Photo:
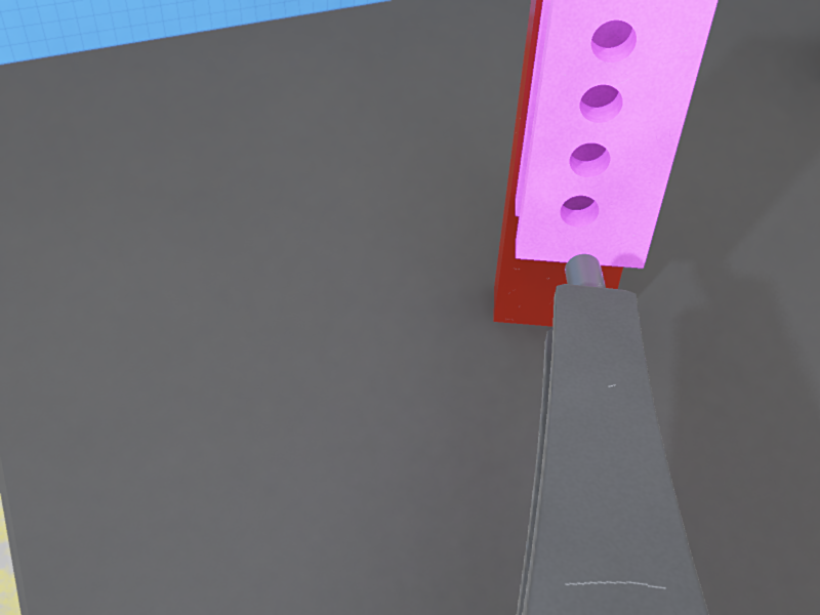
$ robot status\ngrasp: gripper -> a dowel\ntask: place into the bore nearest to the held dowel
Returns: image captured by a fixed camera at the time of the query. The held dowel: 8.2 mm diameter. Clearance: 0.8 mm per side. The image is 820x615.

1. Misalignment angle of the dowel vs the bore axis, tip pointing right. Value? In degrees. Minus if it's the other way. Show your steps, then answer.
Tip at [582, 266]
10 mm back along its center line: [587, 291]
If it were straight, that would be at [585, 294]
The difference has a component of 2.6 px right
At about 4.52 px/mm, that's 2.6 / 4.52 = 0.6 mm
Its tail end leans asin(0.6 / 10) = 3° that way, so its tip points left
Final answer: -3
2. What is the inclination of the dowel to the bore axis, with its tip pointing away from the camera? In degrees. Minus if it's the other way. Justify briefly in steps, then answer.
If it were straight, the dowel would be seen about 39° from end-on
It's seen about 36° from end-on
Its tail end leans 39 - 36 = 3° closer to the camera, so its tip points farther from the camera
Final answer: 3
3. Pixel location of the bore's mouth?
[579, 211]
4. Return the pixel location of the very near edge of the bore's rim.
[577, 195]
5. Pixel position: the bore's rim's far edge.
[581, 226]
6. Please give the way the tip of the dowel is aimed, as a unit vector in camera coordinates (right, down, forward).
[0.04, -0.61, 0.79]
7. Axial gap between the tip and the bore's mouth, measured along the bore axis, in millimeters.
23.1 mm
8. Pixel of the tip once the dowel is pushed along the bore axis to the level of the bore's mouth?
[576, 210]
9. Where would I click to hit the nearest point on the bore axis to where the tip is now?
[585, 268]
